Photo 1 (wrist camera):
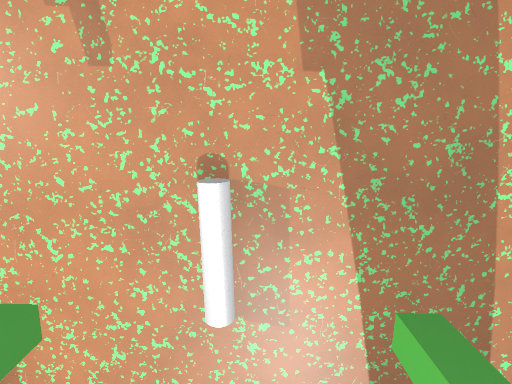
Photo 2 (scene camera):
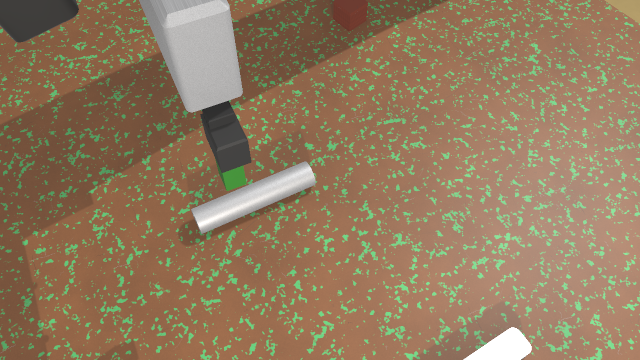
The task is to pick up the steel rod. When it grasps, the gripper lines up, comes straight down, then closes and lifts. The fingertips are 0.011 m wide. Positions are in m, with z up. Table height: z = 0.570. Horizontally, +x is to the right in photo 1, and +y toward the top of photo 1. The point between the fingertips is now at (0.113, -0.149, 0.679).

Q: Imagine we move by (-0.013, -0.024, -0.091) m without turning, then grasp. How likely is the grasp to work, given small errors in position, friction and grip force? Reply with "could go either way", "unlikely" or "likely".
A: unlikely

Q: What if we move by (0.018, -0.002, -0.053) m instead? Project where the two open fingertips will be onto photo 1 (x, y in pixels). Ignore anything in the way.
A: (161, 252) and (381, 258)

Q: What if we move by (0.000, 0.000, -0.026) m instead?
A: (91, 276) and (361, 282)

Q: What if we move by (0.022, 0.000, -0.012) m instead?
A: (137, 297) and (445, 304)

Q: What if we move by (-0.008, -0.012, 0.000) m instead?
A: (20, 356) and (360, 364)

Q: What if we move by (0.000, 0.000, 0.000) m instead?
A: (43, 320) and (391, 328)

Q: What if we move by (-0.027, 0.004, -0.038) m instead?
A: (38, 254) and (285, 259)
